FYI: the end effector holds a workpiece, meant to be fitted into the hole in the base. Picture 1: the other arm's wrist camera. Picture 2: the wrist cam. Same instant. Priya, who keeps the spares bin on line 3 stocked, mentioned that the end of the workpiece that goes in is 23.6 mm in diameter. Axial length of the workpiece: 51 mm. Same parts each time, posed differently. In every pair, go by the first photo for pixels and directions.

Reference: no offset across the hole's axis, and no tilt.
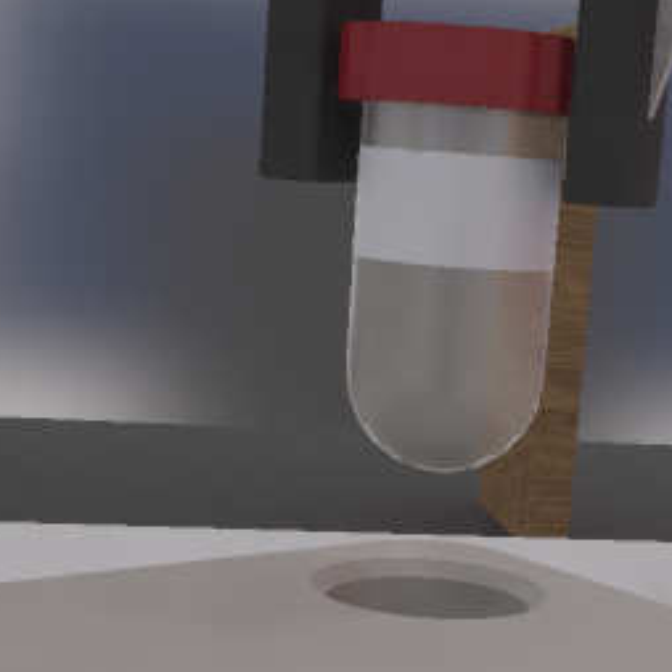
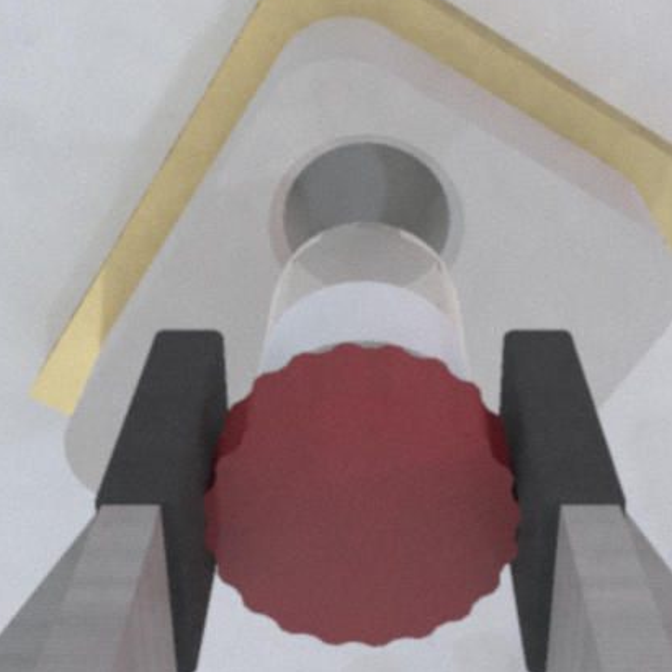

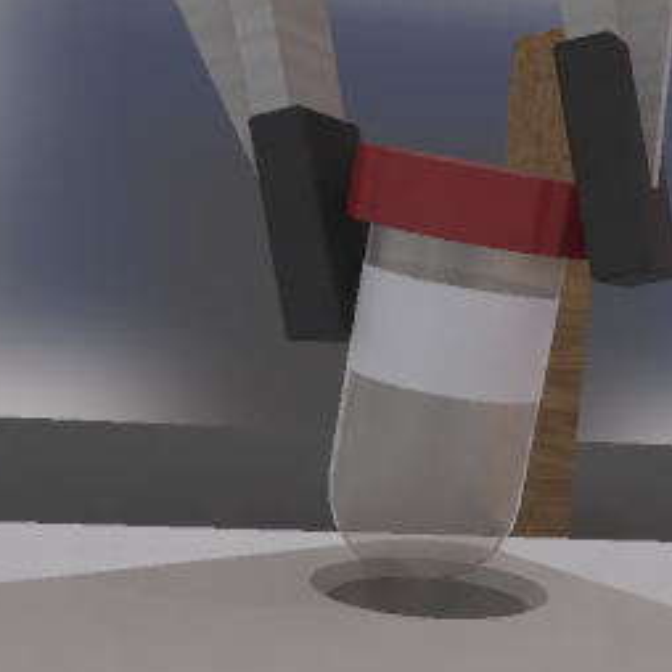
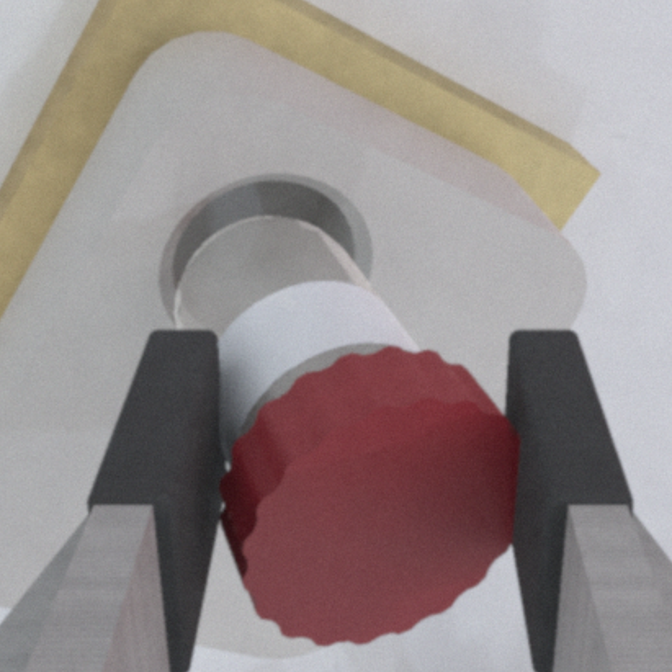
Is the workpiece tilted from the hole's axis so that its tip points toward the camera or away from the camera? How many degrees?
away, 1°
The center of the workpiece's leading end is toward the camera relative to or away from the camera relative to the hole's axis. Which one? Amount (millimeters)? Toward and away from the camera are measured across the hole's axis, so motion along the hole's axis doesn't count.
away, 2.4 mm
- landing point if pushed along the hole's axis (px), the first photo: (408, 580)
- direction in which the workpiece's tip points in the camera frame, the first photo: [-0.18, 0.96, 0.20]

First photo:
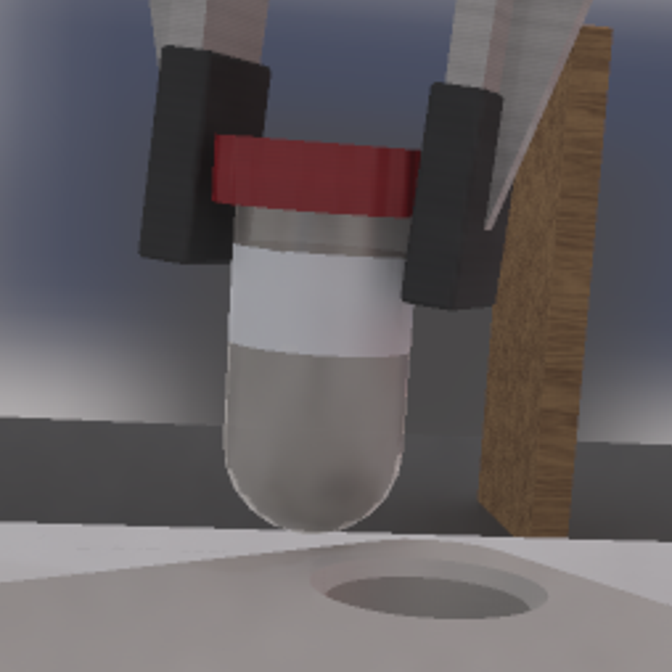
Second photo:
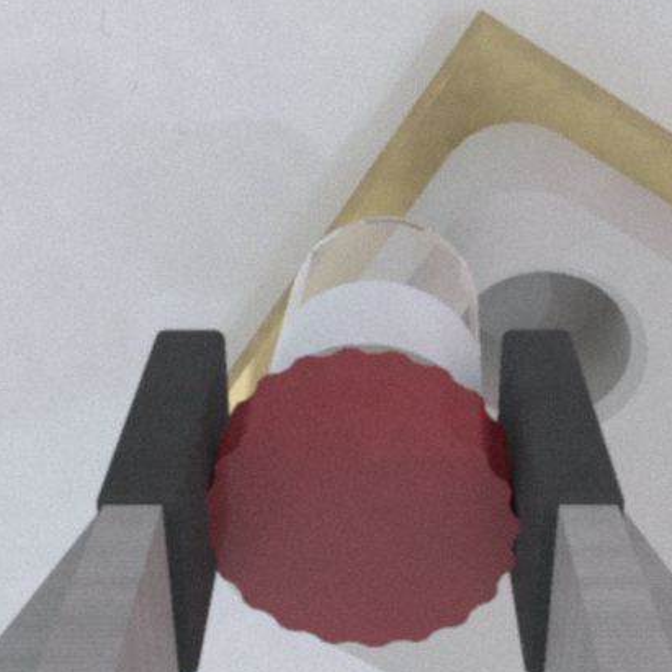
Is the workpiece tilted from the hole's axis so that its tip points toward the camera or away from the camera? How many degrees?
0°
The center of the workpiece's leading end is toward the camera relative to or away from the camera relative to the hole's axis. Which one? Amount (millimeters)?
away, 20.8 mm
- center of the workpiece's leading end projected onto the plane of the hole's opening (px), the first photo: (307, 540)
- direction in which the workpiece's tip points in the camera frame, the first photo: [-0.08, 0.98, 0.19]

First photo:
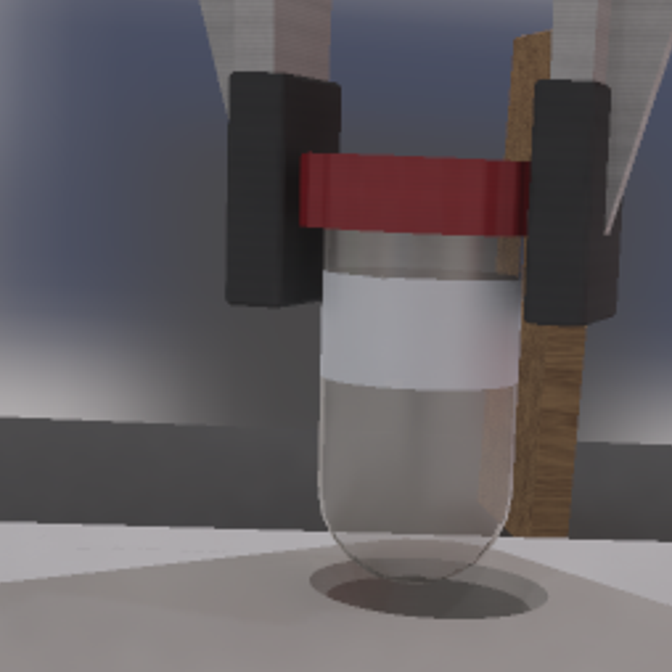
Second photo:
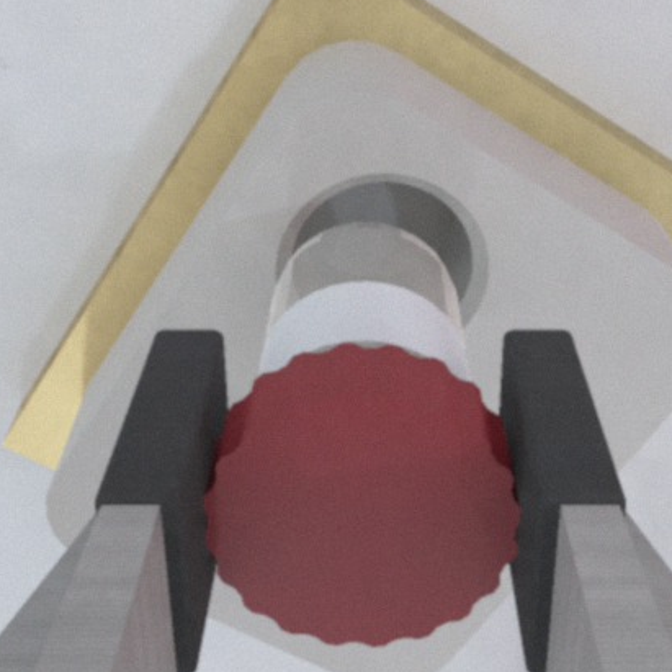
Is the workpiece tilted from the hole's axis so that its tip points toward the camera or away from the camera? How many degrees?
toward, 1°
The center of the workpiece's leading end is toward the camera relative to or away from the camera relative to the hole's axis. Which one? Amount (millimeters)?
away, 0.9 mm
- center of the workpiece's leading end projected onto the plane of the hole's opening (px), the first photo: (411, 583)
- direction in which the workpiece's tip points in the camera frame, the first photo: [-0.04, 0.98, 0.17]
